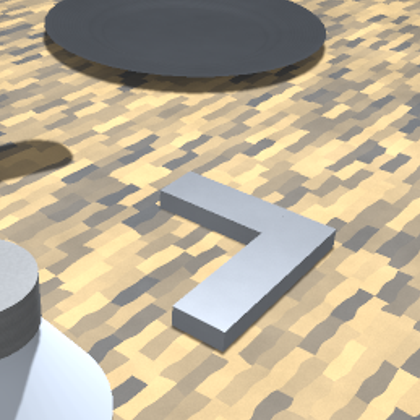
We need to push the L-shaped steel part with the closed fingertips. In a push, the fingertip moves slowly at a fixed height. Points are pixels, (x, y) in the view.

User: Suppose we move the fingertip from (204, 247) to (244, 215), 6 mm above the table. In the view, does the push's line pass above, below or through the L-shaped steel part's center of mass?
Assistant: Above it

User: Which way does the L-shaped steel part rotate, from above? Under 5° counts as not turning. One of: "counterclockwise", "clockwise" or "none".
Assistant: clockwise
